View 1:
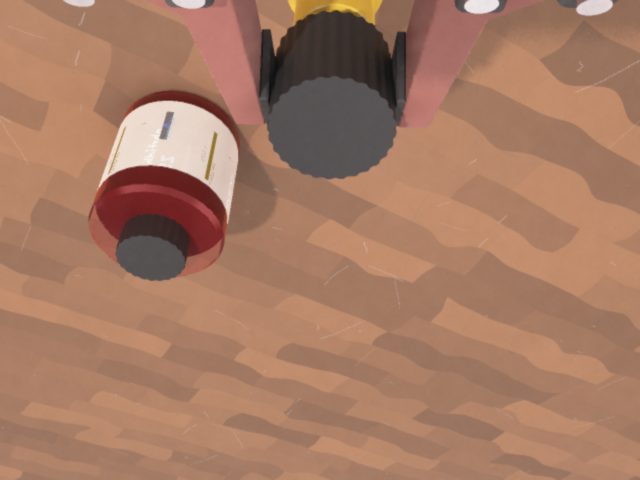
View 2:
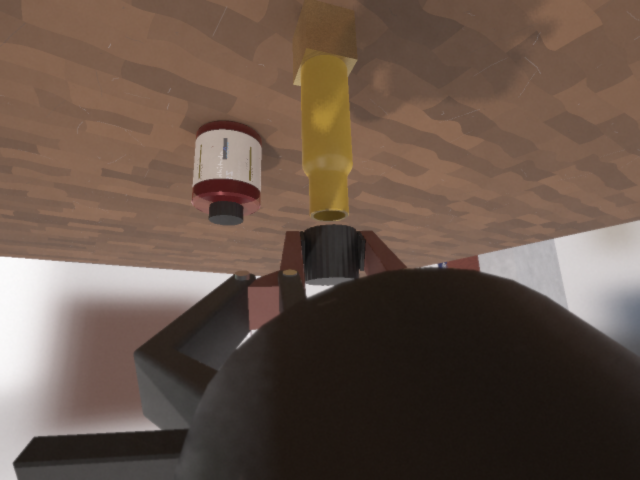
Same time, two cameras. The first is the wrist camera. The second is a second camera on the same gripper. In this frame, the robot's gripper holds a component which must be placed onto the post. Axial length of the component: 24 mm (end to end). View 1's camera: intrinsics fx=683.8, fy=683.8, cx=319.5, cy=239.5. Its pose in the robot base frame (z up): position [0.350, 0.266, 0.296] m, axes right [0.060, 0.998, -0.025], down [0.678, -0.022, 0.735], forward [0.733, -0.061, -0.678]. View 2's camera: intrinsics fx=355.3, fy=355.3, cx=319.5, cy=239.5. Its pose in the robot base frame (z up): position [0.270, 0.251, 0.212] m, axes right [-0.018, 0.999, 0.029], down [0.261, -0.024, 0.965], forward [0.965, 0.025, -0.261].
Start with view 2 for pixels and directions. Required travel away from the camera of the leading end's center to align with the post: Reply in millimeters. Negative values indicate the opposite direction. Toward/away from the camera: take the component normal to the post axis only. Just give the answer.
0
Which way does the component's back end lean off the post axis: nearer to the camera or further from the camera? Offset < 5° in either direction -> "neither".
neither
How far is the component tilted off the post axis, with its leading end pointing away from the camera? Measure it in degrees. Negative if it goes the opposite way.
0
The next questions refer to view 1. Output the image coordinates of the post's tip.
[333, 43]
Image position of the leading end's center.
[333, 63]
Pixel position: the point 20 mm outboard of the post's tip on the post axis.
[332, 94]
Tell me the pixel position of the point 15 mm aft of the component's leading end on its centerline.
[332, 103]
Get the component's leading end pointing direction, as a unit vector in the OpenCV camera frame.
[0.03, -0.74, 0.68]
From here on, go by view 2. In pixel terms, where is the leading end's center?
[329, 232]
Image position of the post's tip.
[329, 215]
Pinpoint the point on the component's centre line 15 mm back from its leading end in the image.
[331, 262]
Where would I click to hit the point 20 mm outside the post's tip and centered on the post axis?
[330, 255]
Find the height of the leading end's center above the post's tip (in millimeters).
8 mm
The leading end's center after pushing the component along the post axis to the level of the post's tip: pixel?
[329, 215]
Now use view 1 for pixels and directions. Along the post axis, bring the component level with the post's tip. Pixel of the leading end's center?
[333, 43]
